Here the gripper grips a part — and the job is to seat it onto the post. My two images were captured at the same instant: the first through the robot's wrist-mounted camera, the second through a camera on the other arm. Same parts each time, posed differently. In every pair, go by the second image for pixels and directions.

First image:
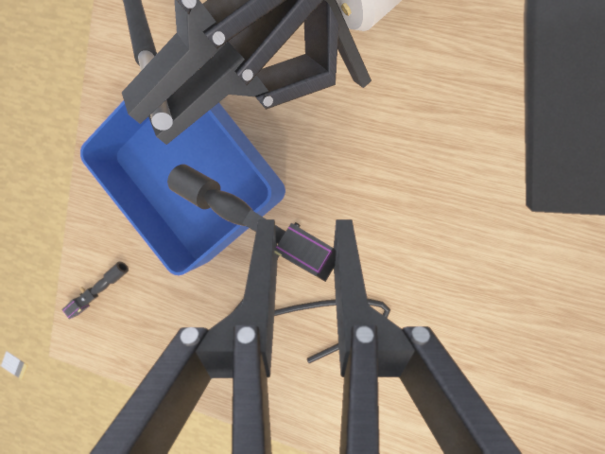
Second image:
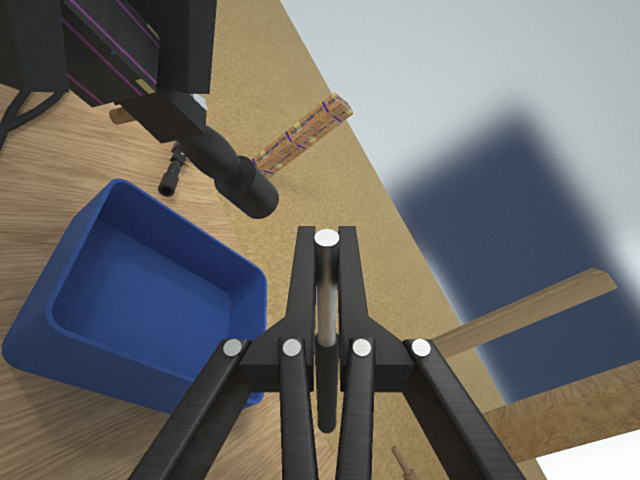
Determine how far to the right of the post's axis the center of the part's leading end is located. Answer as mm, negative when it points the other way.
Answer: -20.4
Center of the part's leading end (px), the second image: (260, 200)

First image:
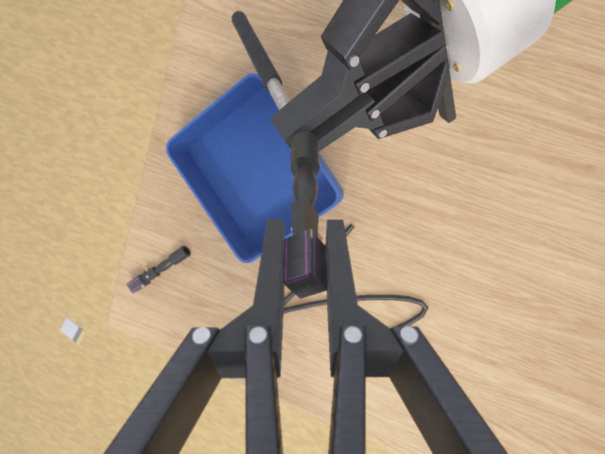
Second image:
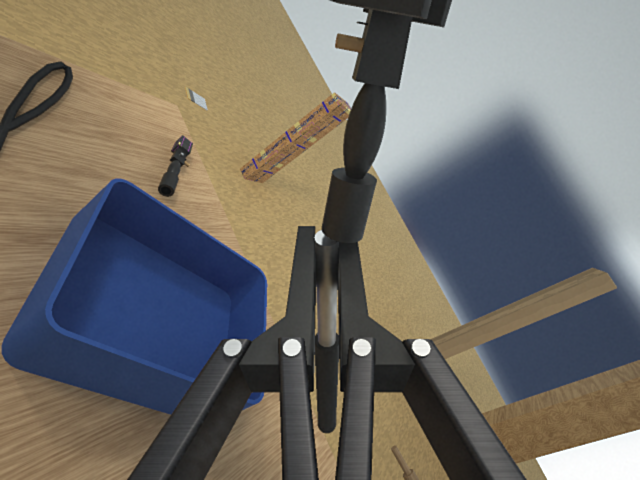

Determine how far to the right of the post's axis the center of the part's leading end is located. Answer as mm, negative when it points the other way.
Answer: +4.7
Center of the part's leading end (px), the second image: (342, 232)

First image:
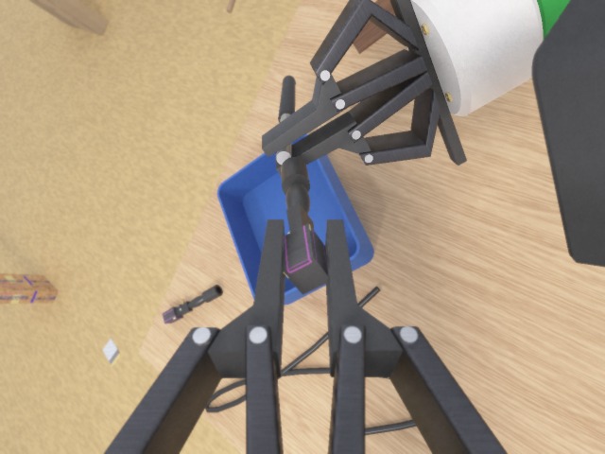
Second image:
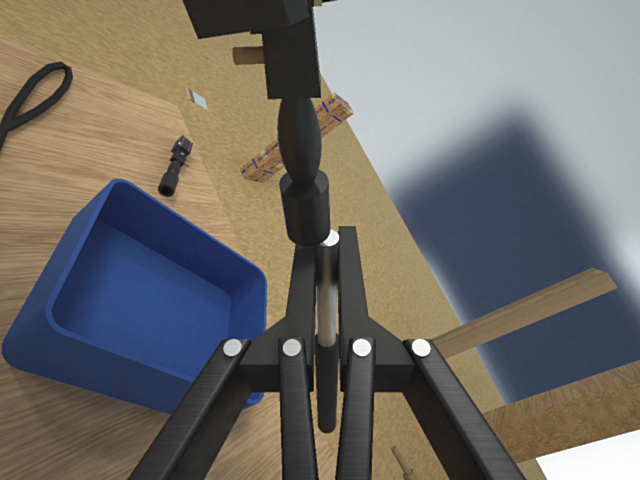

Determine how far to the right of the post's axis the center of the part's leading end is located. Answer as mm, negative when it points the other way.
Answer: -5.6
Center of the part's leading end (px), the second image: (308, 230)
